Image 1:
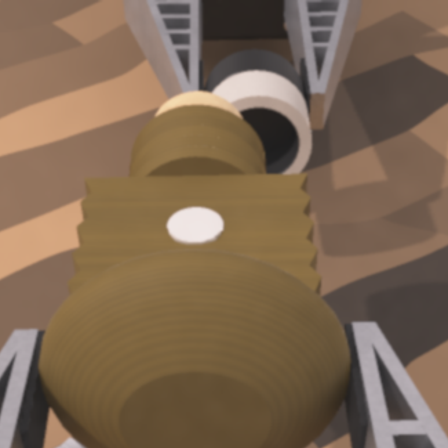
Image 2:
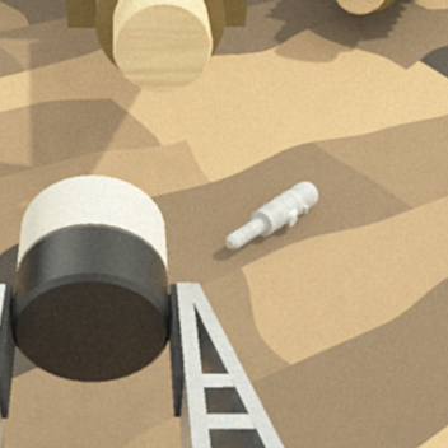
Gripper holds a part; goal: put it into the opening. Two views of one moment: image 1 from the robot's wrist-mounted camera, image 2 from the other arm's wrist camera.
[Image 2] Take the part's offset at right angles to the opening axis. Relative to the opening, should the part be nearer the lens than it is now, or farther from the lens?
Farther
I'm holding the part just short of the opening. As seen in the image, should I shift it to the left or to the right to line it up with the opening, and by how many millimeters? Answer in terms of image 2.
To the left, 13.7 mm
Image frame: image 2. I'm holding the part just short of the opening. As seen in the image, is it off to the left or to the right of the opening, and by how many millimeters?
To the right, 13.7 mm
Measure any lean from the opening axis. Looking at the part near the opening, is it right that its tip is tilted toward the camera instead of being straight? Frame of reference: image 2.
Yes
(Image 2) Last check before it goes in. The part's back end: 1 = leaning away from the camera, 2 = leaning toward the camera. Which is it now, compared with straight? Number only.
1
